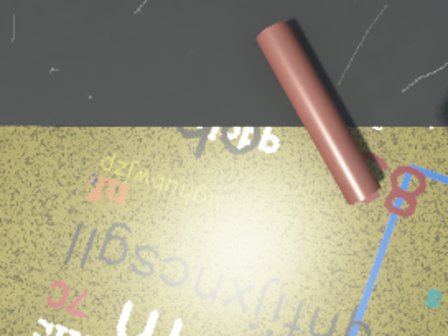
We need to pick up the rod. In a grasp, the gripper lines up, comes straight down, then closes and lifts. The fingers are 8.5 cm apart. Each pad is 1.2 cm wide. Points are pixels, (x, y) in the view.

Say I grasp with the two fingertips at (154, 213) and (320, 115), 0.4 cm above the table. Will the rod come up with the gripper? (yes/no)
no
